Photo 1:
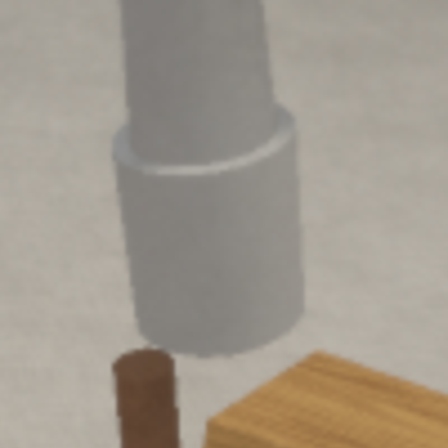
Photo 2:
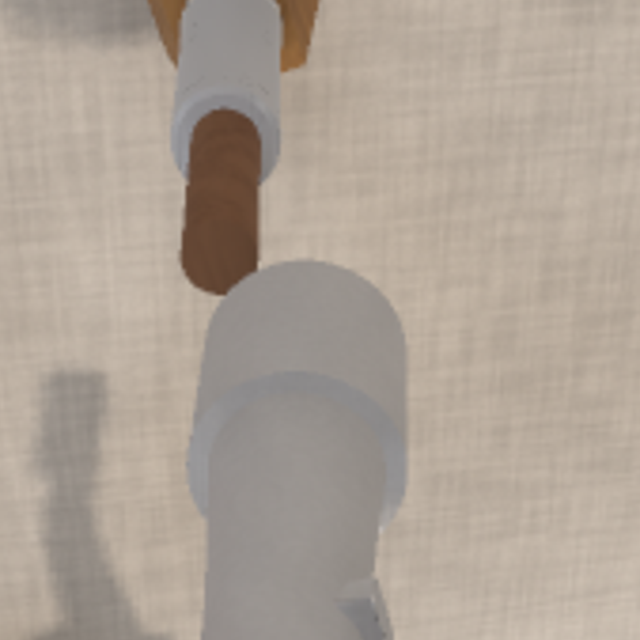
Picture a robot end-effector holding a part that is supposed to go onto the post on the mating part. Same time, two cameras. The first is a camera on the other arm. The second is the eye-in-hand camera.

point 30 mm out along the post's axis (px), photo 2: x=210, y=434
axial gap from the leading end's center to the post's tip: 7.4 mm
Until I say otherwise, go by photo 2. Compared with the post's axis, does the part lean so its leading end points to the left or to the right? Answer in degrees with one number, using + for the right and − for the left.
+3
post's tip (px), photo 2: x=219, y=258
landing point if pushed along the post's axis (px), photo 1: x=223, y=375
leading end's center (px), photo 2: x=305, y=355
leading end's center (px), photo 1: x=220, y=313
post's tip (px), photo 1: x=143, y=364
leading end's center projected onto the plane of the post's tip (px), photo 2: x=304, y=315
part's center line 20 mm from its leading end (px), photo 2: x=296, y=478
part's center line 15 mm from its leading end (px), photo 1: x=207, y=175
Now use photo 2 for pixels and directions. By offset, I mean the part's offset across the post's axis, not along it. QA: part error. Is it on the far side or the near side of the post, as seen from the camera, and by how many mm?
Far side, 5.3 mm
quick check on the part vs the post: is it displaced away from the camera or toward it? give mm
away from the camera, 5.3 mm
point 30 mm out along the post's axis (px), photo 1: x=118, y=89
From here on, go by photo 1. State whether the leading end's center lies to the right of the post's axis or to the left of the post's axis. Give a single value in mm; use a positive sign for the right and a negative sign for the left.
+8.7
